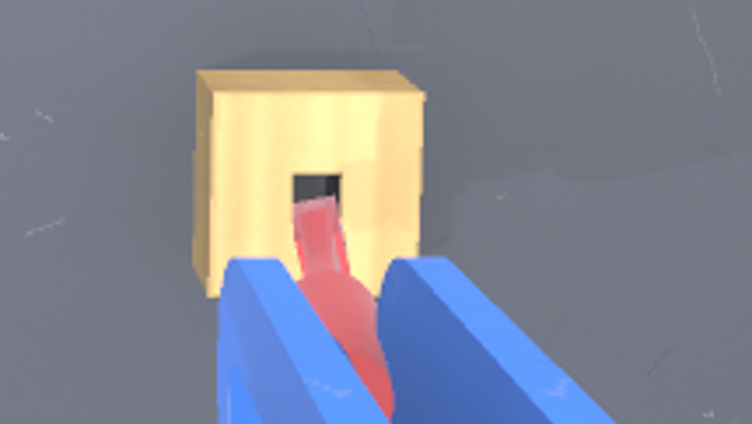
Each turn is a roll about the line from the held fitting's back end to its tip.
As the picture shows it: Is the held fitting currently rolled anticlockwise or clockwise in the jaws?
anticlockwise
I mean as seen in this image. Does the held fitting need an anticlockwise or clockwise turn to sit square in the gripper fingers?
clockwise
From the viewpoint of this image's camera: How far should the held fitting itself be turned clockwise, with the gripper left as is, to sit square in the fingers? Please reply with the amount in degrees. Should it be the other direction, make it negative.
15
